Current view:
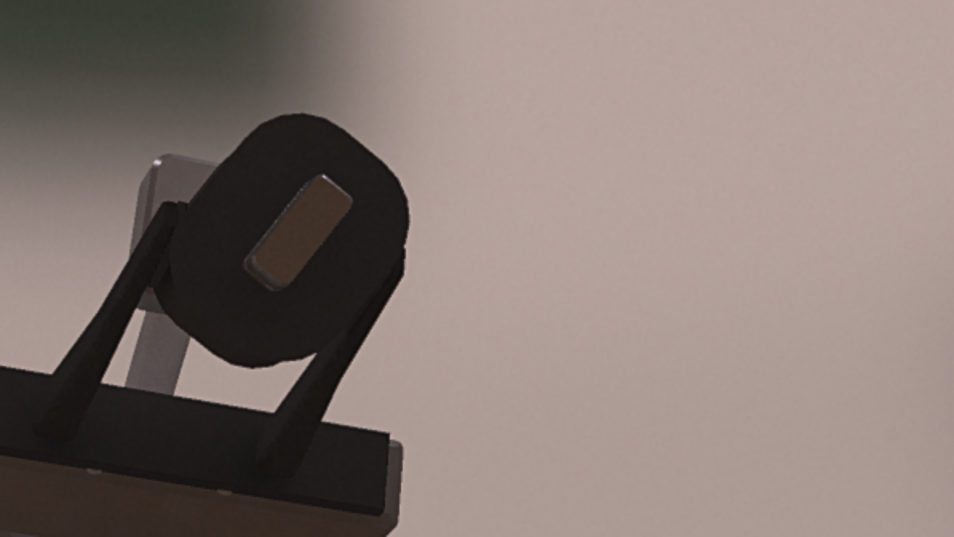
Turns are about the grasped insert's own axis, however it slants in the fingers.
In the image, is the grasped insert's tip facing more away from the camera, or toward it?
toward

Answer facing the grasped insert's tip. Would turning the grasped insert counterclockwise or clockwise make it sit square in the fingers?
counterclockwise

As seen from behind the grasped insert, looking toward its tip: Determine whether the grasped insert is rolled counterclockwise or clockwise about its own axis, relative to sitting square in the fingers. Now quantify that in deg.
counterclockwise, 29°

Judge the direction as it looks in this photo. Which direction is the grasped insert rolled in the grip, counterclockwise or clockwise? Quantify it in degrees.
clockwise, 29°

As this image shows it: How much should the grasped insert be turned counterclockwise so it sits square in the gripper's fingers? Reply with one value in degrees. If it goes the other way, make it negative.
29
